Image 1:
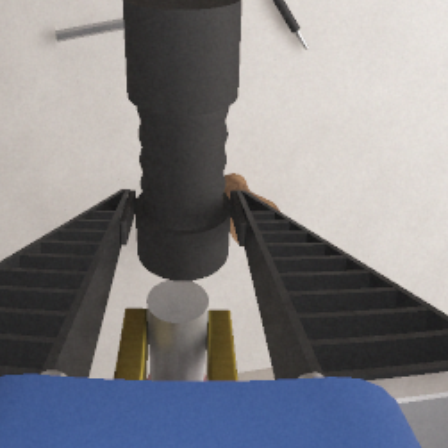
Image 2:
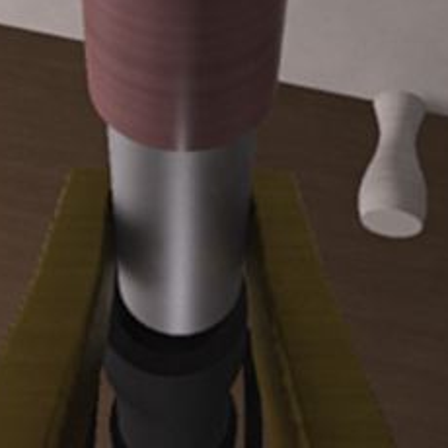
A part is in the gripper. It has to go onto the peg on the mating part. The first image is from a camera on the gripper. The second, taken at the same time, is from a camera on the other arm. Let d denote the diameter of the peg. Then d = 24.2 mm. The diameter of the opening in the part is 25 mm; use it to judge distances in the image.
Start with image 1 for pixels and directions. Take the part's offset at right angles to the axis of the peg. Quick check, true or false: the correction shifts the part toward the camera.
True

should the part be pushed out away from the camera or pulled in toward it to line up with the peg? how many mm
pulled in toward the camera, 6 mm

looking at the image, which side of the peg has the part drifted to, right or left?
right
